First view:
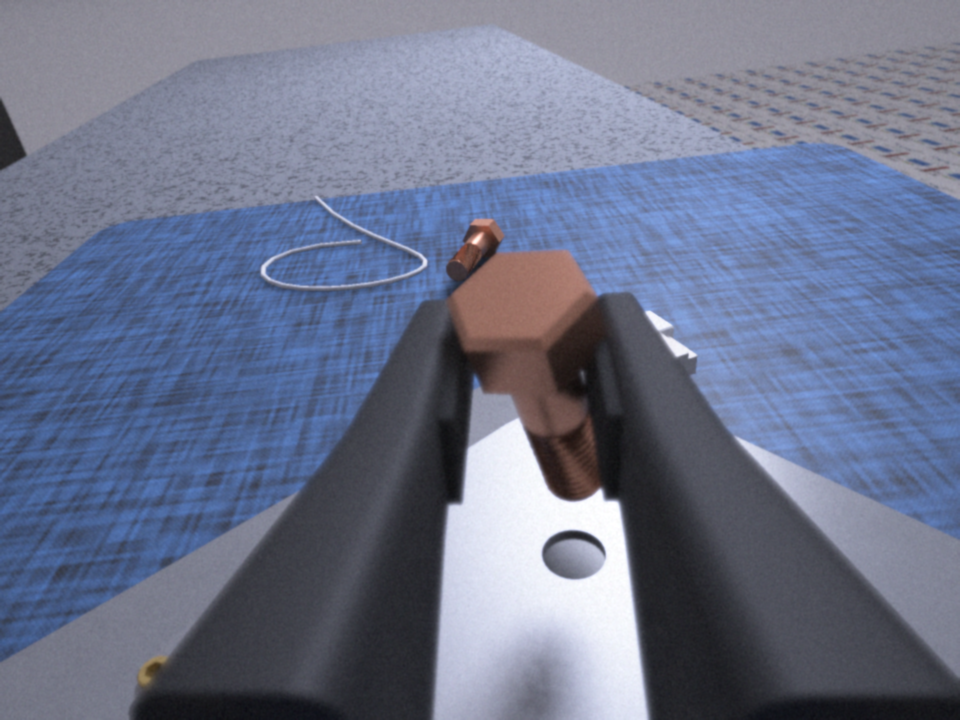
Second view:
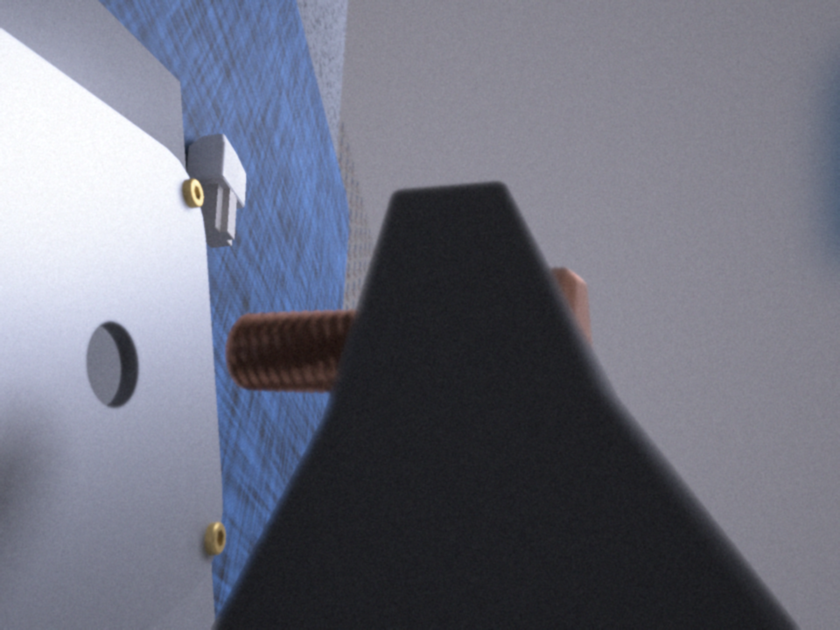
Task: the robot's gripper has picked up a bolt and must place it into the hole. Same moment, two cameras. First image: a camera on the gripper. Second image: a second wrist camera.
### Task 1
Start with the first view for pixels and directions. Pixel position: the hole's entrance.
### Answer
x=573, y=553
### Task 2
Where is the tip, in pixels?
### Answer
x=575, y=475
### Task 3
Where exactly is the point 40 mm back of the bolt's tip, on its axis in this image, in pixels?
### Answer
x=518, y=297
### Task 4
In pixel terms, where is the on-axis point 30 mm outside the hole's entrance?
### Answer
x=569, y=413
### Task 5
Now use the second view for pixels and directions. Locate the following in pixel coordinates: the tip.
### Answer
x=250, y=351
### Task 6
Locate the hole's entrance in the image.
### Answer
x=114, y=364
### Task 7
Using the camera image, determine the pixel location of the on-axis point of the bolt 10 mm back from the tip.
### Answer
x=317, y=351
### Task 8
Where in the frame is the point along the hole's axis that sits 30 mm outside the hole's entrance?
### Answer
x=346, y=340
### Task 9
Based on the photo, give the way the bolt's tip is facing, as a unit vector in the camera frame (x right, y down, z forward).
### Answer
[-0.92, 0.03, 0.38]
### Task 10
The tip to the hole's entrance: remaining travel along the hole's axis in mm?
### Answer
17 mm
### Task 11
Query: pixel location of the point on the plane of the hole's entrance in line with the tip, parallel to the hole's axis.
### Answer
x=117, y=365
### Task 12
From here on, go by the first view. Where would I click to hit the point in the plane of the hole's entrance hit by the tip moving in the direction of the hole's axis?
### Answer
x=577, y=551
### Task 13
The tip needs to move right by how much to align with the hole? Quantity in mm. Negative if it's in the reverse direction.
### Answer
-1
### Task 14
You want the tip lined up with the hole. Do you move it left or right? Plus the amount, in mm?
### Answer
left, 1 mm
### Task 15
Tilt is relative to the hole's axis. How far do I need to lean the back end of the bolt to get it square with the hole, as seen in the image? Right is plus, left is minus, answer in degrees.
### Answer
8°
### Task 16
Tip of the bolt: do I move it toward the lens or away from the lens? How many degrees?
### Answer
Toward the lens, 18°
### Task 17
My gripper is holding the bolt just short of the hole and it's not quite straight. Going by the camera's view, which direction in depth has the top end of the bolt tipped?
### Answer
Toward the camera
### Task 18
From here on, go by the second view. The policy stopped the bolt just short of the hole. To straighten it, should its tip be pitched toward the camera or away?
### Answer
Its tip should be pitched toward the camera.
